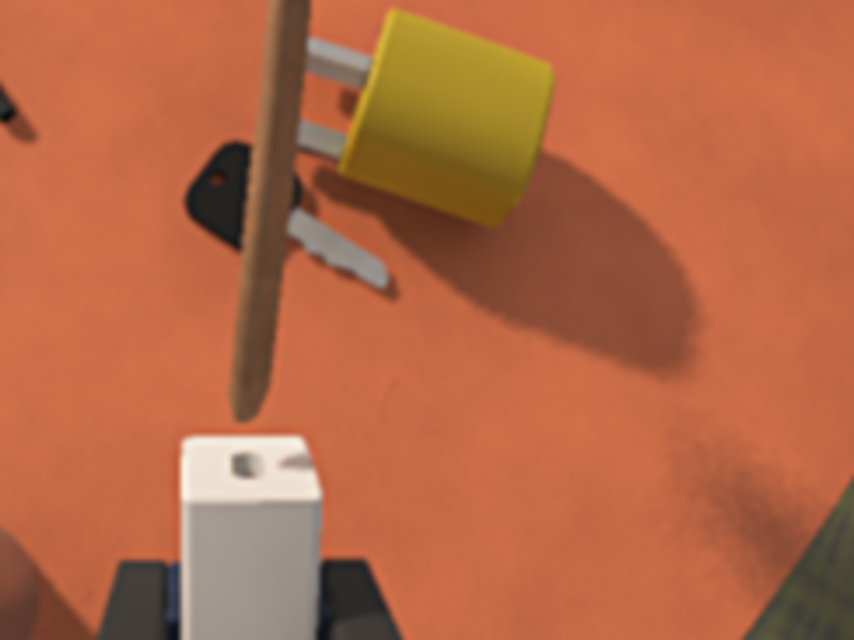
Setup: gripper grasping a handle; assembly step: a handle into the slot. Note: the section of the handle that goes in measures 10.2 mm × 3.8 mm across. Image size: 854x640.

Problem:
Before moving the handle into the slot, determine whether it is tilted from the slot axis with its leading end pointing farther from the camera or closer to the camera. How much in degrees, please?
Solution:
0°
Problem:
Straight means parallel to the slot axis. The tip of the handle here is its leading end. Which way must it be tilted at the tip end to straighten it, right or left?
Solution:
right
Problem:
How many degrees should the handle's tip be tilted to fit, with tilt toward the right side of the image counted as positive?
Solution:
5°
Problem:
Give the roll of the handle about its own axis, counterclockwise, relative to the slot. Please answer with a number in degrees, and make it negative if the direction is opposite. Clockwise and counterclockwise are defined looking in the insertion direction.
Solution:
-24
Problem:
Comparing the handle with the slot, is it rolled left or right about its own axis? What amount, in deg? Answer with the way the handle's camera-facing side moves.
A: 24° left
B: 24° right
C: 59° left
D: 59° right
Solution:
A
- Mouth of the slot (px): (248, 465)
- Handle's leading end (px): (246, 417)
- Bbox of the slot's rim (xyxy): [230, 452, 266, 479]
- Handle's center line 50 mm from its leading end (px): (285, 57)
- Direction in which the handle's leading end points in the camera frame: [-0.10, 0.97, 0.24]
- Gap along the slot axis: 7.3 mm
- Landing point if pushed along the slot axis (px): (245, 465)
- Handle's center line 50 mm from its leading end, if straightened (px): (249, 55)
